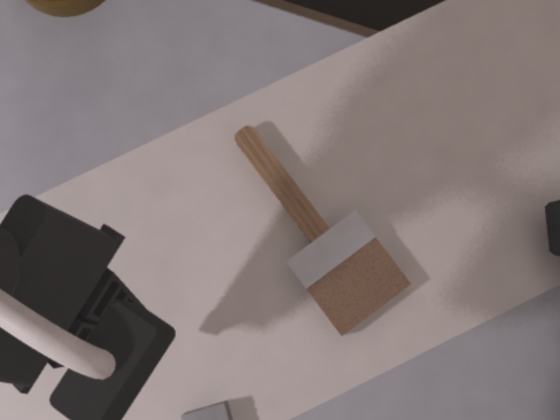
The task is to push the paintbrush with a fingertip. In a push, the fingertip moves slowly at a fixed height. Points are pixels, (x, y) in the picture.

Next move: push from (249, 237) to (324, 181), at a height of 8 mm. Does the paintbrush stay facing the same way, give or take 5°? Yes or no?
No
